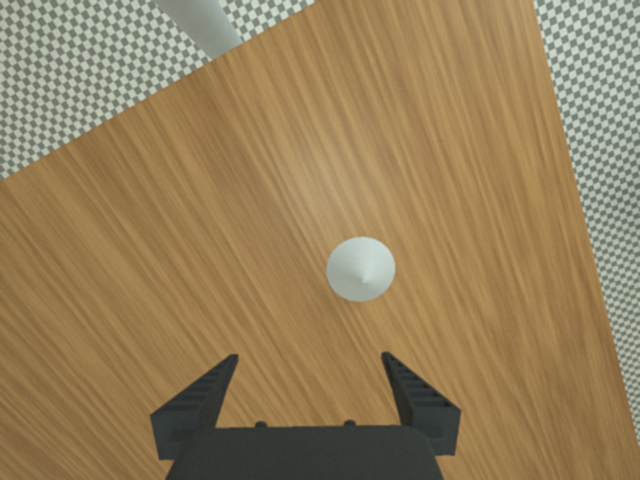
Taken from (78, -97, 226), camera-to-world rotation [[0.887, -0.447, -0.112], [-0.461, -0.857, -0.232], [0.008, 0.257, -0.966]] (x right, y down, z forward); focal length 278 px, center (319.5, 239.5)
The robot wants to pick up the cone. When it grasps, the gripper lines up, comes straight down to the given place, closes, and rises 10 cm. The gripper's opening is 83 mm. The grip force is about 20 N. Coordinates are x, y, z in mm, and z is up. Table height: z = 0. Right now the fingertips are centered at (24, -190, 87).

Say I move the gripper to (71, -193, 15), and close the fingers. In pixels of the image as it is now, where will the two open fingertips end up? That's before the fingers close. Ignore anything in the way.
(313, 277) and (414, 276)

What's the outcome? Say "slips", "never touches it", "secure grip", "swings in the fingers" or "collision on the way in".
slips

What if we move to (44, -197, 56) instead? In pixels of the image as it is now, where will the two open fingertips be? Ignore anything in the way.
(280, 322) and (401, 321)

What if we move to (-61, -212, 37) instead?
(179, 379) and (282, 377)

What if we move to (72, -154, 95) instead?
(277, 275) and (441, 273)

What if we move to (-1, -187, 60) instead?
(214, 342) and (335, 340)

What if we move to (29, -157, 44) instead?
(235, 277) and (353, 276)

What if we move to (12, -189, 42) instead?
(239, 322) and (351, 321)

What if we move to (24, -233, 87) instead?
(274, 408) and (408, 406)
